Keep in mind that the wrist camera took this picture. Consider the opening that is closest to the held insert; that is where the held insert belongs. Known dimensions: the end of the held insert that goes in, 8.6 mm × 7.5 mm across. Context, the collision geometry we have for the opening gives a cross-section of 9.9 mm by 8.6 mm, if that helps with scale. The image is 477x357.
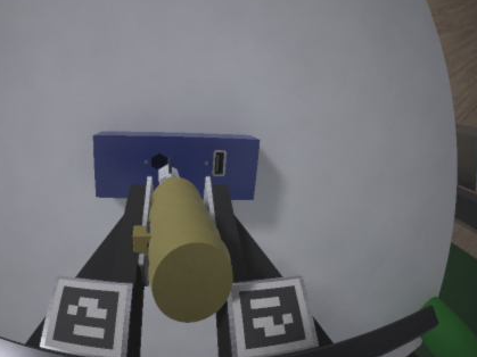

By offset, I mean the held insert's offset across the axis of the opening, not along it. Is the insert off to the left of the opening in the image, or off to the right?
It's off to the right.
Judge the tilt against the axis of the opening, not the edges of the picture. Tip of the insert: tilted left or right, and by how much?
Left by 4°
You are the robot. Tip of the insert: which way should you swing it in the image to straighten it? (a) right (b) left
a
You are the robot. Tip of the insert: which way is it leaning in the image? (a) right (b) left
b
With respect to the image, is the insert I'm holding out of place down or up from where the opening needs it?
up
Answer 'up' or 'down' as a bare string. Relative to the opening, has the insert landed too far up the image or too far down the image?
up
